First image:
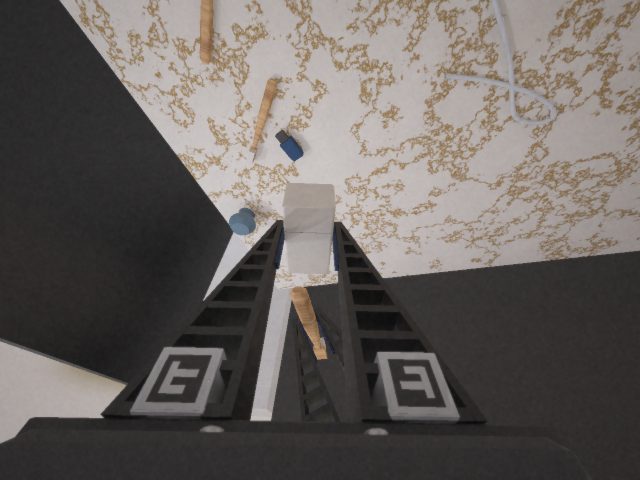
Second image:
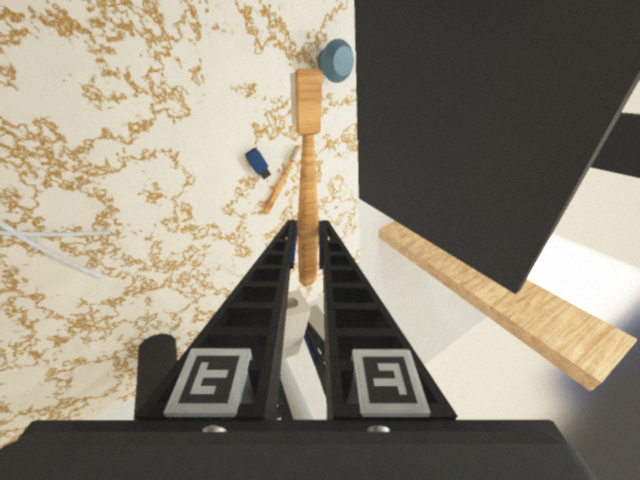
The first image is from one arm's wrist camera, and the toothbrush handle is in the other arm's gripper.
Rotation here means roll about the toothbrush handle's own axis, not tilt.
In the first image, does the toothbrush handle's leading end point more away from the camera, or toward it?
toward

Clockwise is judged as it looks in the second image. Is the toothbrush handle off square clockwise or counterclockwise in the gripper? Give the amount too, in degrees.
23.9° counterclockwise
